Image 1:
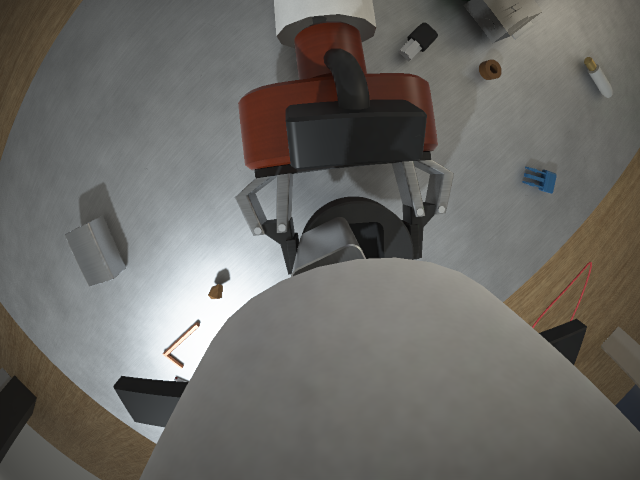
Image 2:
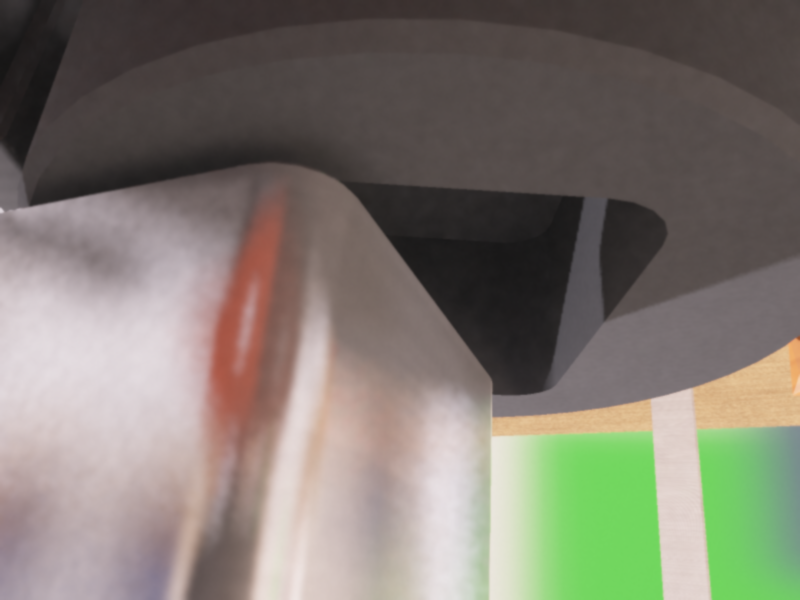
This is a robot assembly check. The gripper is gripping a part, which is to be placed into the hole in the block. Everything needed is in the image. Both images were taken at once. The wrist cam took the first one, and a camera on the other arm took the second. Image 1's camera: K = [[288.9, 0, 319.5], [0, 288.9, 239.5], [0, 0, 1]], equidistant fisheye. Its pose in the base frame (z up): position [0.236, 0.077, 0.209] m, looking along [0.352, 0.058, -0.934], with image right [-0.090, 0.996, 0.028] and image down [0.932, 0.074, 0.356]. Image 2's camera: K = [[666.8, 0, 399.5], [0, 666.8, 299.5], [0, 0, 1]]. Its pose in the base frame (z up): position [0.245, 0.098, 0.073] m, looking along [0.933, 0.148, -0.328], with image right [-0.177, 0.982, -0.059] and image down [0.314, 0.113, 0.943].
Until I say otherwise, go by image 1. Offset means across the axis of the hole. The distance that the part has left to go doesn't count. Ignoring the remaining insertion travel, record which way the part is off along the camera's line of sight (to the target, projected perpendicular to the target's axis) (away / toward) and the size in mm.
Toward, 6.6 mm
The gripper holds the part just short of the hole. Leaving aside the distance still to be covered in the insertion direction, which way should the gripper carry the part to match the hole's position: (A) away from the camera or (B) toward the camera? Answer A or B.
A
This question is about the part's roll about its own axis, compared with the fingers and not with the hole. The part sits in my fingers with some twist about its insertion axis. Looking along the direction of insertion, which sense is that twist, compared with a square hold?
Counterclockwise
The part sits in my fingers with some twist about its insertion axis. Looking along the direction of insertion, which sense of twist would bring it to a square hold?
Clockwise
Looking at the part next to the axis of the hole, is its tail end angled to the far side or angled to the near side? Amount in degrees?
0.9° to the near side
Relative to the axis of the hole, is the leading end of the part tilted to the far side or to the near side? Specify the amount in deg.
0.9° to the far side
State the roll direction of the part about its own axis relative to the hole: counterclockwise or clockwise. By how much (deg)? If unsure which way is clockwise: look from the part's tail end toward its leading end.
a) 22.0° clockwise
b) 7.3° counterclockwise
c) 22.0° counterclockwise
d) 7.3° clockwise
c
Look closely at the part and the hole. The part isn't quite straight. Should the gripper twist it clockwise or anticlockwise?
clockwise
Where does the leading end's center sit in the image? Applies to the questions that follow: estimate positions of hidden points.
[336, 257]
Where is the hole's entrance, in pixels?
[358, 259]
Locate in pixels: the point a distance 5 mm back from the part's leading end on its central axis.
[336, 260]
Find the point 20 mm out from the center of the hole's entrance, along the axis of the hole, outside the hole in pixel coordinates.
[364, 272]
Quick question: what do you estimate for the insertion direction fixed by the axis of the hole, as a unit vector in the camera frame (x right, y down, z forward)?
[-0.01, -0.27, 0.96]
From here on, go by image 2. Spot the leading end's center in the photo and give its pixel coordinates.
[285, 319]
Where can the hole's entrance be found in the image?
[433, 321]
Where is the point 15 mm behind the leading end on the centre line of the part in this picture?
[258, 490]
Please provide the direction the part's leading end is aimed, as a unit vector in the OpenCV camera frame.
[0.07, -0.90, 0.43]
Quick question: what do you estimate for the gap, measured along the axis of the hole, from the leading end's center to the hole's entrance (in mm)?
2.3
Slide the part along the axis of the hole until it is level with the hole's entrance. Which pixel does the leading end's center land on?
[289, 297]
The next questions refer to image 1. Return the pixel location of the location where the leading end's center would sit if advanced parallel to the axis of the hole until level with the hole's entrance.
[336, 256]
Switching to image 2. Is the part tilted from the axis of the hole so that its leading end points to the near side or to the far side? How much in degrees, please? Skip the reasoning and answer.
0.9° to the far side
